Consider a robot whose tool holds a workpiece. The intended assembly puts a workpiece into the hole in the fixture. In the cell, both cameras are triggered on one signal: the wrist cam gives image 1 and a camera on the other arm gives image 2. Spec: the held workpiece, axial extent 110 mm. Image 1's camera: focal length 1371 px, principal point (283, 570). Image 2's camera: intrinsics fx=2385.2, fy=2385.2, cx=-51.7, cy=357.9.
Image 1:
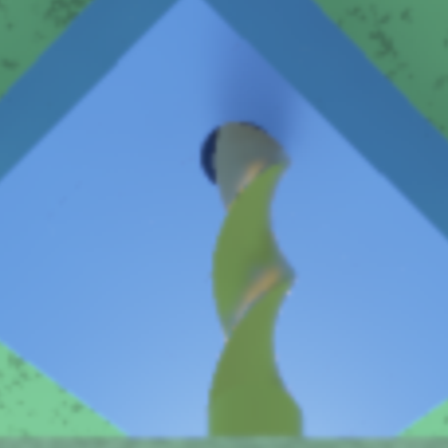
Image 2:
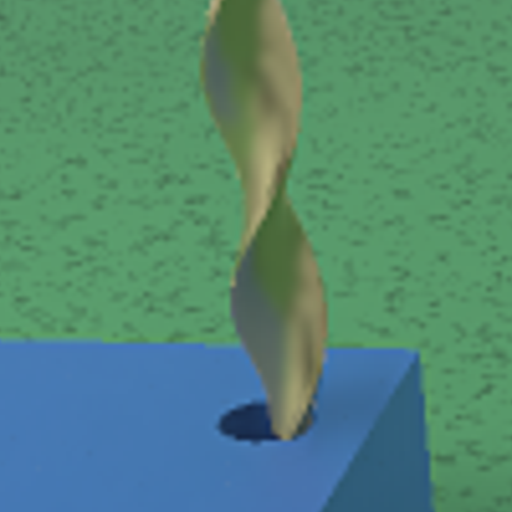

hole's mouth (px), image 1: (239, 158)
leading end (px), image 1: (253, 144)
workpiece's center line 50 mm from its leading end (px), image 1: (254, 359)
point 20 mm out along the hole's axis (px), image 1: (237, 232)
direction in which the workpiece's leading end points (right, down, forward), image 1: [-0.02, -0.73, 0.68]
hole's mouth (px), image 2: (266, 420)
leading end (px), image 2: (291, 419)
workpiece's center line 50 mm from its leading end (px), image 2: (242, 14)
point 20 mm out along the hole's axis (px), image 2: (248, 265)
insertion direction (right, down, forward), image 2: [0.15, 0.91, 0.37]
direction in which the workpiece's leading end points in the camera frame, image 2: [0.16, 0.91, 0.39]
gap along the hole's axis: 0.3 mm
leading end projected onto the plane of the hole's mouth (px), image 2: (292, 421)
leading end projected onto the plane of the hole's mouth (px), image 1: (253, 143)
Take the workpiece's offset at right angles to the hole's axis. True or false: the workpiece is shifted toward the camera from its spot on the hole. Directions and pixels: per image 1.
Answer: True
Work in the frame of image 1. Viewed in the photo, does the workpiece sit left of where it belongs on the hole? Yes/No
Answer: No
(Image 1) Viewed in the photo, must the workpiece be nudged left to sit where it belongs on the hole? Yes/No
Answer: Yes
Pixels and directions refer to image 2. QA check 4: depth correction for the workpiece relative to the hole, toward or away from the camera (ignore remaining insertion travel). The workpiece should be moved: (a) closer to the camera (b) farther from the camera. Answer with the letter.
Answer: b
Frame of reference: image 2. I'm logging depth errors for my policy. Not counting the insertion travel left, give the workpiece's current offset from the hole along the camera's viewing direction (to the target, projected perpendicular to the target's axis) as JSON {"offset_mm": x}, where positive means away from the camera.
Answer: {"offset_mm": -0.9}
